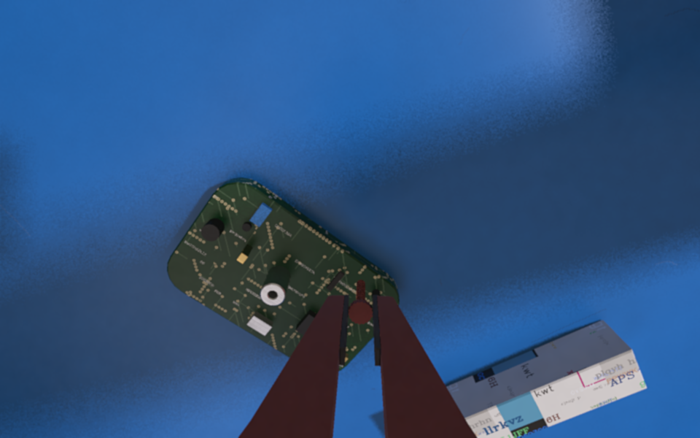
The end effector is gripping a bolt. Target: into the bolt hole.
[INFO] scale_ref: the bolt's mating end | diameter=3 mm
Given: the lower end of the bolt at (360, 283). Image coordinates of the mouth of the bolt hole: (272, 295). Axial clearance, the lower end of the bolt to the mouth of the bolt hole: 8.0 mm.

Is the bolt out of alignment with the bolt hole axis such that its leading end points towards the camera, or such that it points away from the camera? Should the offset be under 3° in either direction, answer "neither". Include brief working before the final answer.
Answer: If it were straight, the bolt would be seen about 29° from end-on
It's seen about 24° from end-on
Its rear end leans 29 - 24 = 5° towards the camera, so its leading end points away from the camera
Answer: away

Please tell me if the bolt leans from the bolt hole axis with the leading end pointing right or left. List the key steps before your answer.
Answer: Leading end at (360, 283)
20 mm back along its center line: (360, 311)
If it were straight, that would be at (362, 316)
The difference has a component of 2.8 px left
At about 3.38 px/mm, that's 2.8 / 3.38 = 0.8 mm
Its rear end leans asin(0.8 / 20) = 2° that way, so its leading end points right
Answer: right

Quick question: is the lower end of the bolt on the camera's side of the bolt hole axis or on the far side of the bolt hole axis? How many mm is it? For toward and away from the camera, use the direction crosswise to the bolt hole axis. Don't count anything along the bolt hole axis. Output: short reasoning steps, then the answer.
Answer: Leading end at (360, 283), bolt hole at (272, 295)
Gap along the axis ≈ 8.0 mm
Pushed straight in, it lands at (360, 272)
Its miss has a component of 35.6 px towards the camera
Scale that way ≈ 2.45 px/mm
Offset = 35.6 / 2.45 = 14.5 mm
Answer: 14.5 mm to the camera's side

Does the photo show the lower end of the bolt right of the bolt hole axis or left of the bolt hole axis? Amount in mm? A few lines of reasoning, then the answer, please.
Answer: Leading end at (360, 283), bolt hole at (272, 295)
Gap along the axis ≈ 8.0 mm
Pushed straight in, it lands at (360, 272)
Its miss has a component of 83.2 px right
Scale that way ≈ 2.78 px/mm
Offset = 83.2 / 2.78 = 29.9 mm
Answer: 29.9 mm right

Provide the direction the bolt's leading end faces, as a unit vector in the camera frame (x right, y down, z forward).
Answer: [0.02, -0.26, 0.96]
